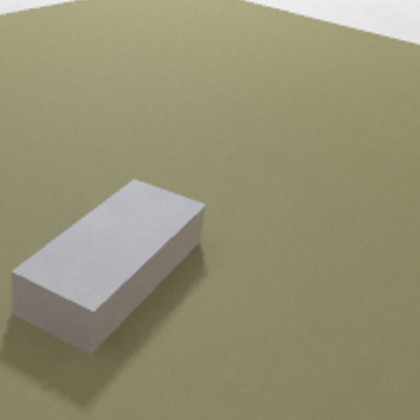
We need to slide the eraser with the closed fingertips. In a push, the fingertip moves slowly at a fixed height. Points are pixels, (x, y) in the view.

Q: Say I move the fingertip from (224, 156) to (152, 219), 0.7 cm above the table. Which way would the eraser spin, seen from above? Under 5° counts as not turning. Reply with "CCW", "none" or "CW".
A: none
